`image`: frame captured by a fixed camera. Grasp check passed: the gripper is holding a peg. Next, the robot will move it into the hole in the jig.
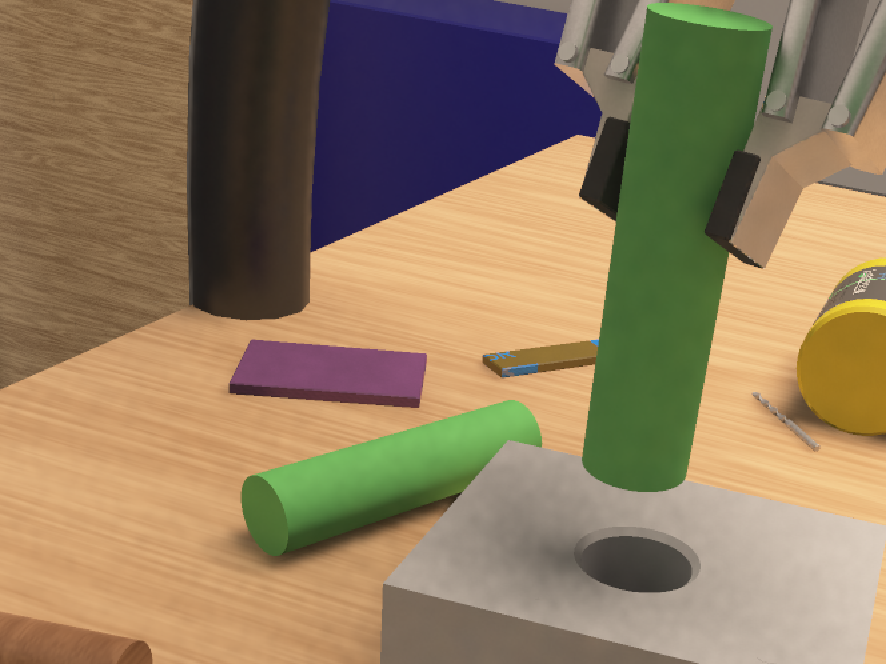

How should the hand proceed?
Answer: Shift the peg 4.2 mm right and 1.2 mm towards the camera. Then push it straight in.
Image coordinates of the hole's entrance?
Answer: (637,558)
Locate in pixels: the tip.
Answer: (634,465)
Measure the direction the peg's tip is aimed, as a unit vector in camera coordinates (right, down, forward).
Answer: [-0.15, 0.86, 0.49]
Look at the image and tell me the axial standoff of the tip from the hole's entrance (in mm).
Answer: 26.9 mm
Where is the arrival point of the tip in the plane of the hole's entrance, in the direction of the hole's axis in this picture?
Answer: (622,553)
